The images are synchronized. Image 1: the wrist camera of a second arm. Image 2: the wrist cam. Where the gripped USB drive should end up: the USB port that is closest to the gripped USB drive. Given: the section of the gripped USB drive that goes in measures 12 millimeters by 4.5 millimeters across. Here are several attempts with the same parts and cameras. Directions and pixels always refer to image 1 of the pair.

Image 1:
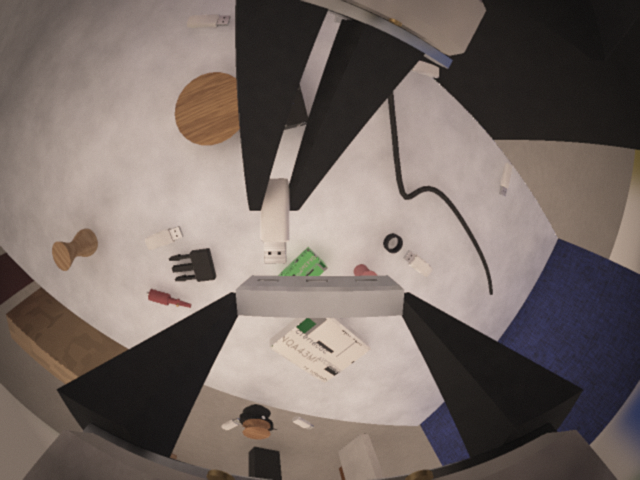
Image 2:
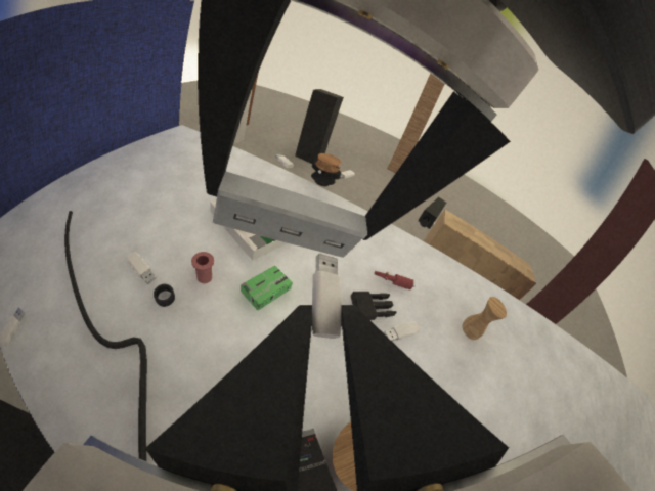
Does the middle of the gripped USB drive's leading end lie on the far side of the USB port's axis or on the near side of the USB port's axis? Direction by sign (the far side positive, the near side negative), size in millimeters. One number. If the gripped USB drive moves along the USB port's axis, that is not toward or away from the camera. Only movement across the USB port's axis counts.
+0.7
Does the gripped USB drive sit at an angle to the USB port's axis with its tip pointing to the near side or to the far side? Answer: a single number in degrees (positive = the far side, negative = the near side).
0.0
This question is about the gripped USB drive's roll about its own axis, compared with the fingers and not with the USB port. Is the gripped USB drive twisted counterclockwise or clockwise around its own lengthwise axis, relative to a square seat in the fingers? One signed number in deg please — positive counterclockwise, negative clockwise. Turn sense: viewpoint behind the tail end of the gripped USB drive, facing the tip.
-28.9

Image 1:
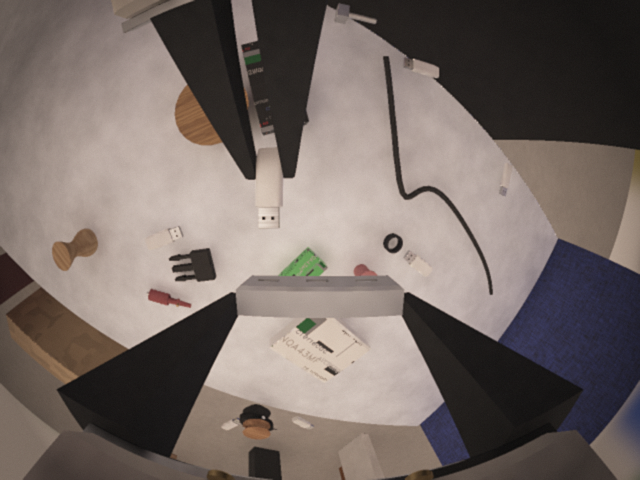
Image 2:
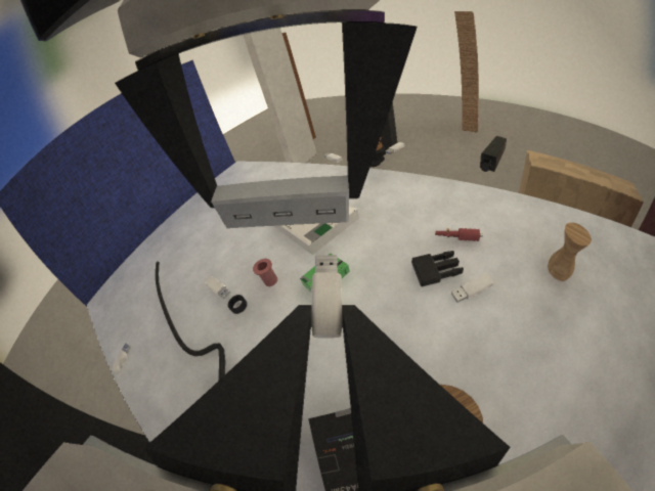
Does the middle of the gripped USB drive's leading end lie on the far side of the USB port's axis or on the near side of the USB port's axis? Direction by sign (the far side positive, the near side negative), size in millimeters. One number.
+6.2
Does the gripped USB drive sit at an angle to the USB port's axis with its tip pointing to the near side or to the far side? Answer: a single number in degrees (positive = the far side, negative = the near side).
-0.7
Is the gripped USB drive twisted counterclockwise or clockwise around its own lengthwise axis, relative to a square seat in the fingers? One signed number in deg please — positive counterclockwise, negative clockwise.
+2.0
